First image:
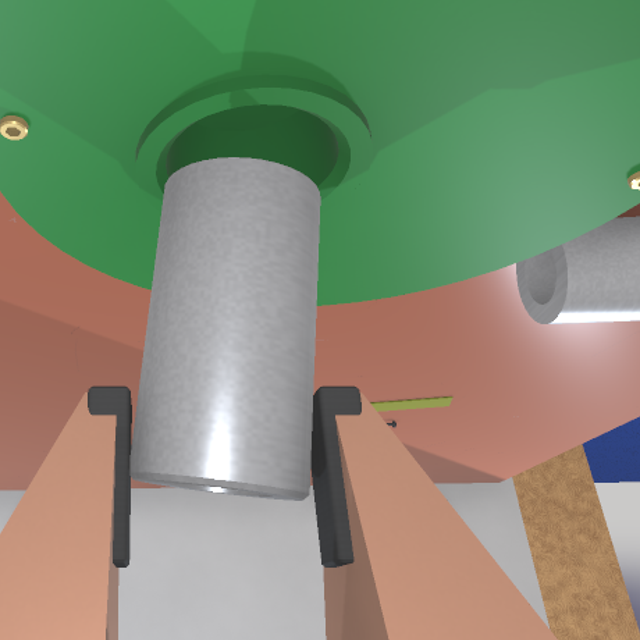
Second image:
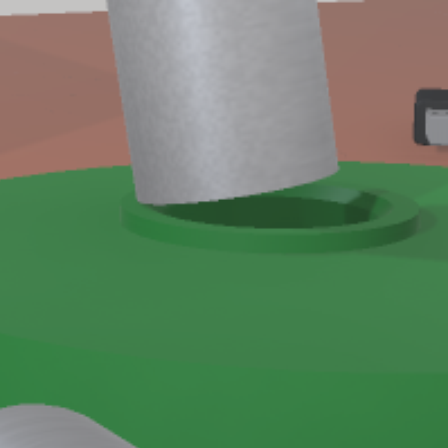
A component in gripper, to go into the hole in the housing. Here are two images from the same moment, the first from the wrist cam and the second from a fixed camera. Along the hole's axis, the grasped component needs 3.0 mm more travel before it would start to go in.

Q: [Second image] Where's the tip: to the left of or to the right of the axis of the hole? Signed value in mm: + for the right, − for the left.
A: -5.0
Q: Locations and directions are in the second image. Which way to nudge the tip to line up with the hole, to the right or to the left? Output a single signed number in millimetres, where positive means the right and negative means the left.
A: +5.0
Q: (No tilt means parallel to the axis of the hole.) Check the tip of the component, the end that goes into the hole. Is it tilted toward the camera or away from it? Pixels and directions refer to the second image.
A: Toward the camera
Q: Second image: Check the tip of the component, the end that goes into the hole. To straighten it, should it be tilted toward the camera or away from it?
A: Away from it
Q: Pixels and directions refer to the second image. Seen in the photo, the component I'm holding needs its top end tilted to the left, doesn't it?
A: No
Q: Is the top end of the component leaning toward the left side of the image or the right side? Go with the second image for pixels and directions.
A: Left side
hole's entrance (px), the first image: (251, 171)
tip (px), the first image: (240, 197)
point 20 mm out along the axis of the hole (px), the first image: (259, 260)
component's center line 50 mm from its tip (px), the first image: (219, 451)
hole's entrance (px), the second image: (269, 203)
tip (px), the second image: (237, 184)
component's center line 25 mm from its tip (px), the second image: (214, 20)
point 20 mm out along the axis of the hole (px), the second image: (274, 72)
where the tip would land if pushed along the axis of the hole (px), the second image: (236, 203)
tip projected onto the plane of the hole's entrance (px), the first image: (240, 185)
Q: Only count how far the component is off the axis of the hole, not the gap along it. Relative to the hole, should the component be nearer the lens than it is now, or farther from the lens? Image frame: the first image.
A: Nearer
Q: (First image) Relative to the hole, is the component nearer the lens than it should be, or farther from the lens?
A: Farther
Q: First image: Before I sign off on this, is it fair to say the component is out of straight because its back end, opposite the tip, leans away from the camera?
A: Yes
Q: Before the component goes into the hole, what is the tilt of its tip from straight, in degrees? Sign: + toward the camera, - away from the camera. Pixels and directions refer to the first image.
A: +7°
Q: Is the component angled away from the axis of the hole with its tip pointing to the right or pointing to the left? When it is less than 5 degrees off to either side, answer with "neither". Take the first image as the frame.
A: right
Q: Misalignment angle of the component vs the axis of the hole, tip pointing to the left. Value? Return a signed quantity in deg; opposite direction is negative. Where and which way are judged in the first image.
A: -8
